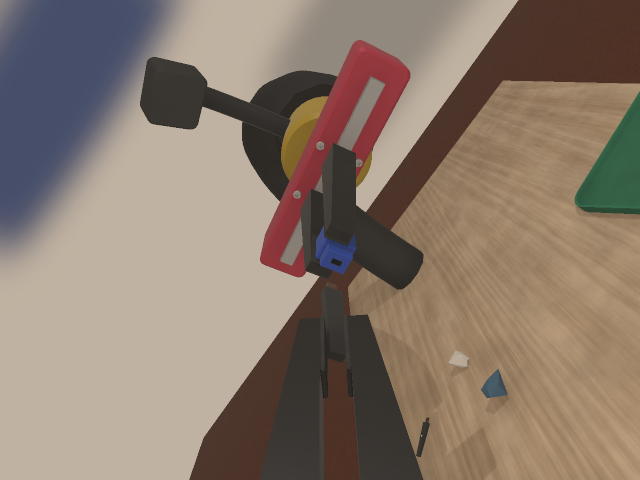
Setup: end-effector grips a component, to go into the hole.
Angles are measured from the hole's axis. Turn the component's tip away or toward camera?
toward
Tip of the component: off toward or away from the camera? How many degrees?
Away, 5°
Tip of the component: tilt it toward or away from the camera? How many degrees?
Toward, 5°
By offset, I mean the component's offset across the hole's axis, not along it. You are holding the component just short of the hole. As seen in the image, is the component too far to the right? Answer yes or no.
No
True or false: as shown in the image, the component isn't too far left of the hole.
False
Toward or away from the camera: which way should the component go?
Away from the camera
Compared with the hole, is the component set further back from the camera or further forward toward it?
Further forward
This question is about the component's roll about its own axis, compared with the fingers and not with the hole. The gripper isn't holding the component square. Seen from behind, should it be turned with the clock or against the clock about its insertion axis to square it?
It should be turned against the clock.
